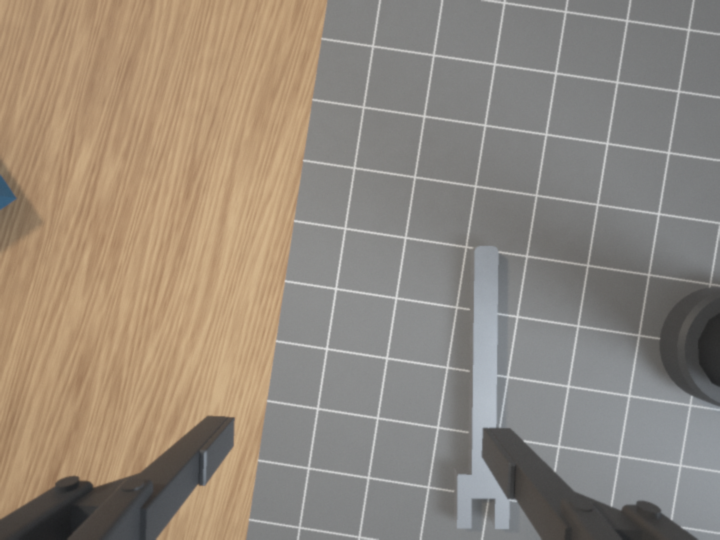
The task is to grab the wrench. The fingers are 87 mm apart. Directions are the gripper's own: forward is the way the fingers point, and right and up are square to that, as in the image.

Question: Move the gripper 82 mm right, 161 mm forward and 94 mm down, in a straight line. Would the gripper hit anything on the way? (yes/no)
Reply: no

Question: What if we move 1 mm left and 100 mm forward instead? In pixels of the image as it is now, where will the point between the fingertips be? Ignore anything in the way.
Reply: [358, 363]

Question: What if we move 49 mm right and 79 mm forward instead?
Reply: [447, 377]
